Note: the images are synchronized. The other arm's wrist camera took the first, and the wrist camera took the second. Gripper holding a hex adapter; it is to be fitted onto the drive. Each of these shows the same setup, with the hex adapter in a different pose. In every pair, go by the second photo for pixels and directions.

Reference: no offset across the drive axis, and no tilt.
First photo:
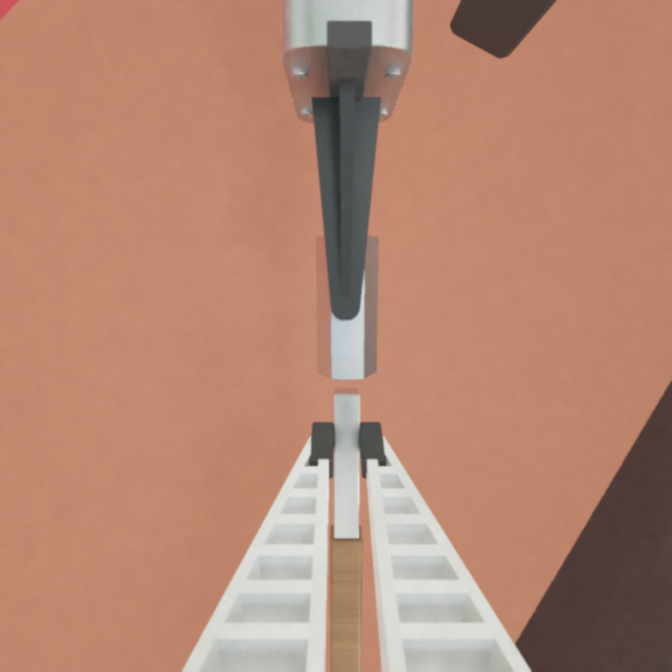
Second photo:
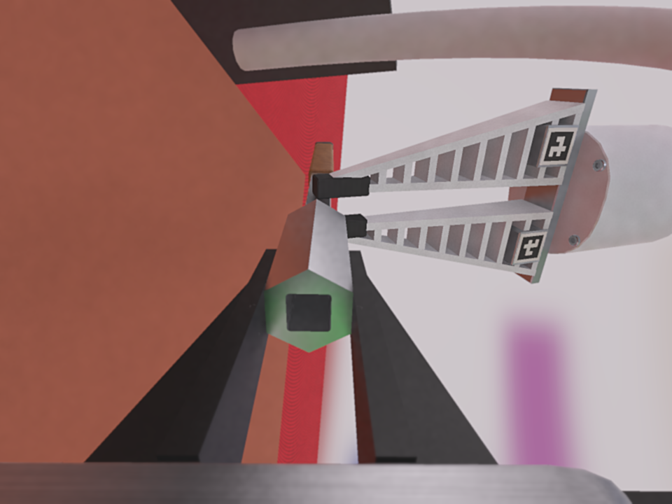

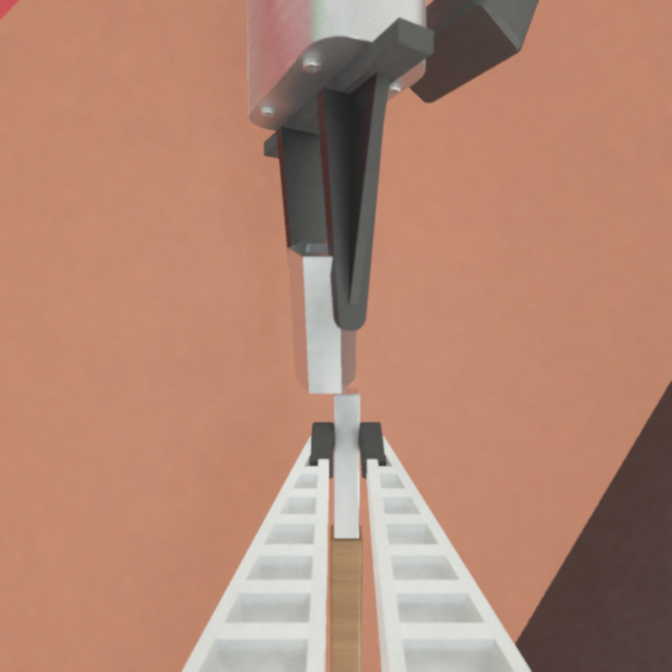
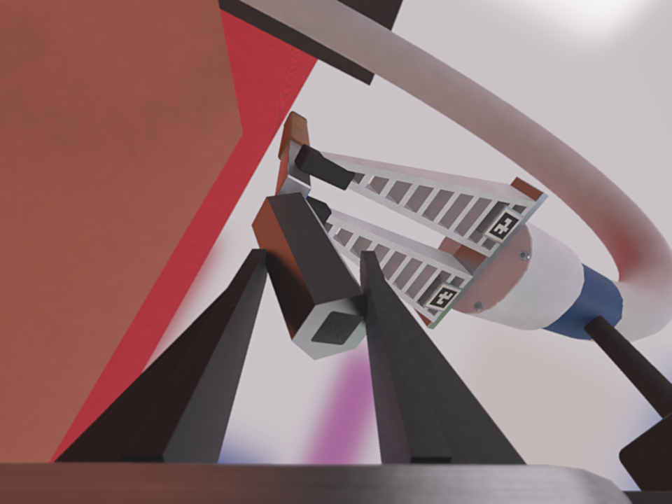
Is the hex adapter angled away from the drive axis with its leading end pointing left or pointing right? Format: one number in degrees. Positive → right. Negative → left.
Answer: -17
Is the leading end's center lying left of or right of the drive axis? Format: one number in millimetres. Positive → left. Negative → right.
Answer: 2.2
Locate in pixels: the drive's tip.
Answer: (292, 193)
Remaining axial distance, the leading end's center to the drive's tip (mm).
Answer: 4.8 mm

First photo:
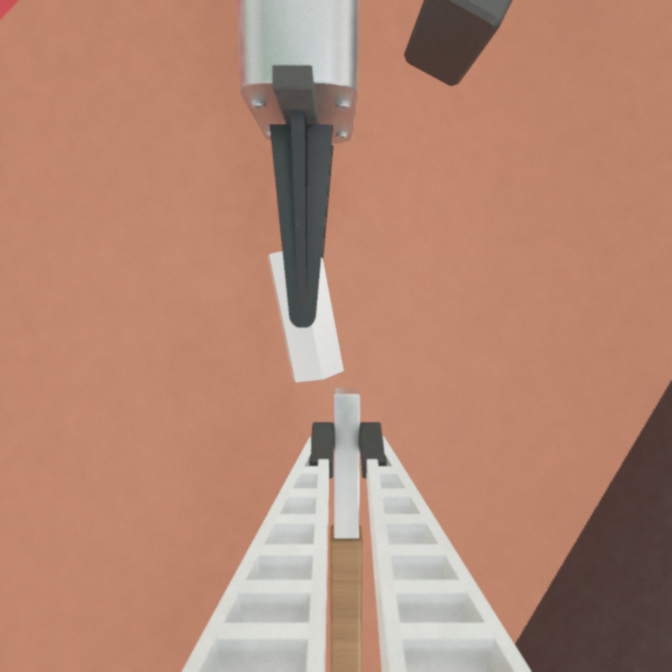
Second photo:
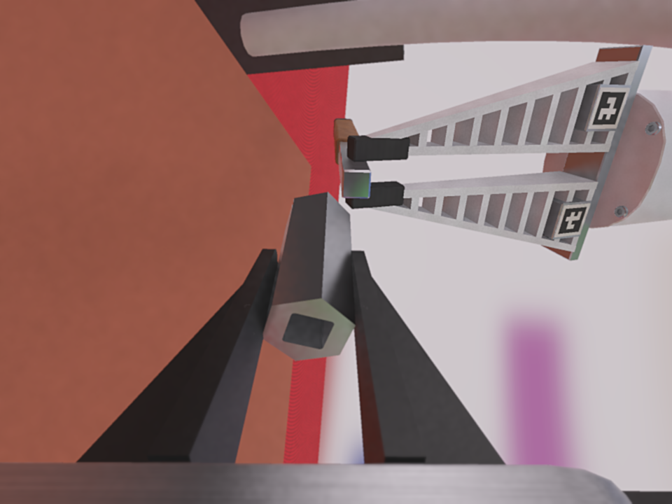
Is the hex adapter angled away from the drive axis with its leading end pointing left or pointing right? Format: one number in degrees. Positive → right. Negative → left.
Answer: 2
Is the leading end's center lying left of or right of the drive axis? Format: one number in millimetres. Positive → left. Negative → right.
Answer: 13.3
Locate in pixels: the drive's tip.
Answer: (356, 184)
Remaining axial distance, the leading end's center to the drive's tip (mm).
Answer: 3.0 mm
